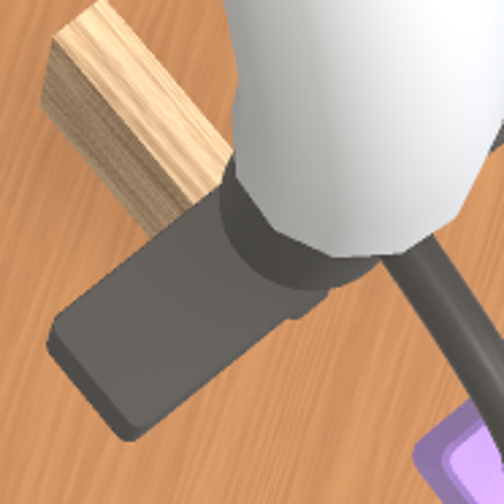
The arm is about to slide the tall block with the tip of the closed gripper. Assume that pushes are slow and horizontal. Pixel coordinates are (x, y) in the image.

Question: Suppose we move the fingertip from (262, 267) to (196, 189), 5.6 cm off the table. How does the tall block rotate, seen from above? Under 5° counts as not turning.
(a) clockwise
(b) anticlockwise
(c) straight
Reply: c
